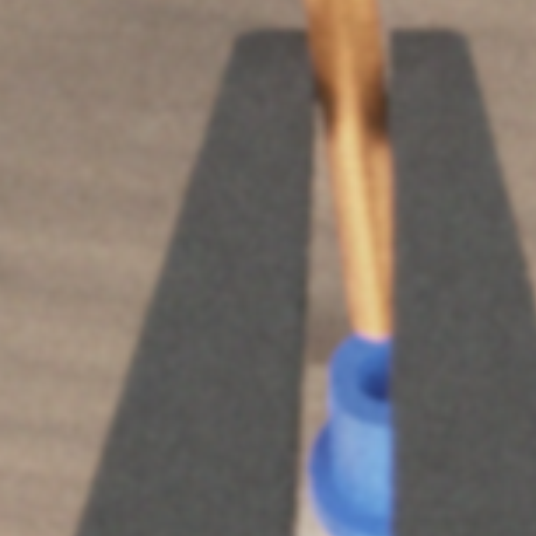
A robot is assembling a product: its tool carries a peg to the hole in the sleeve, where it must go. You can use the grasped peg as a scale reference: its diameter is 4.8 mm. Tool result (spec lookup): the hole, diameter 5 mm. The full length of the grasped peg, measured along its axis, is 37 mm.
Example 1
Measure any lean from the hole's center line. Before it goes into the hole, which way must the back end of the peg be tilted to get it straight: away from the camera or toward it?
The back end must be tilted 5° toward the camera.
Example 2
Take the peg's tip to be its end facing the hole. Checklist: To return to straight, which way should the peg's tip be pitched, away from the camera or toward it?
The tip should be pitched 5° away from the camera.
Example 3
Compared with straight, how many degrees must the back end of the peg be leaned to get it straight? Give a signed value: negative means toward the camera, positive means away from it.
-5°
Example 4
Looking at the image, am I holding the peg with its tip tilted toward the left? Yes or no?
No
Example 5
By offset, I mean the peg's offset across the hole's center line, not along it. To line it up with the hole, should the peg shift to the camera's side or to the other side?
the other side
